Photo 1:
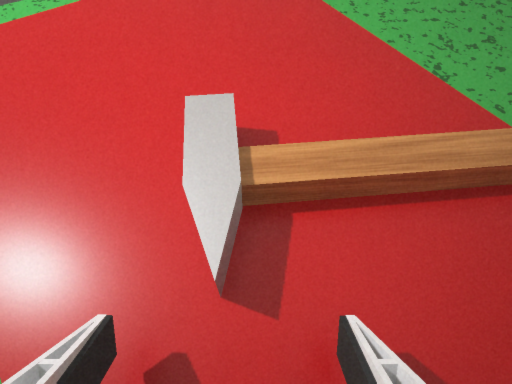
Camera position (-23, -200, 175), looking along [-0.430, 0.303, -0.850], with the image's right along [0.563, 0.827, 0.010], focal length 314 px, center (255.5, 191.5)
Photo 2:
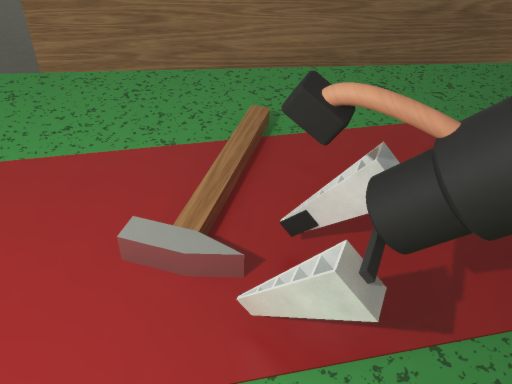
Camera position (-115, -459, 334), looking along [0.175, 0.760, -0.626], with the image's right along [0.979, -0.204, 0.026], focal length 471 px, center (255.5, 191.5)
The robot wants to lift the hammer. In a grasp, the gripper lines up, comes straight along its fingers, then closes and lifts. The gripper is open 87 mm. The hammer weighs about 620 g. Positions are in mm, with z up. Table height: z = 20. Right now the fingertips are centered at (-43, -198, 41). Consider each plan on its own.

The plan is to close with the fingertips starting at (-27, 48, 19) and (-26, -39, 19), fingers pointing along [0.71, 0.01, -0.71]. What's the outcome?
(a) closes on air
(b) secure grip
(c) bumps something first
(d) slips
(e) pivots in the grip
c

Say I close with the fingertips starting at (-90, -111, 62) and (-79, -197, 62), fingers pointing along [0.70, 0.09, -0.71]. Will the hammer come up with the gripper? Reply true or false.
false

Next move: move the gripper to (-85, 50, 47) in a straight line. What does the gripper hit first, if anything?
The hammer
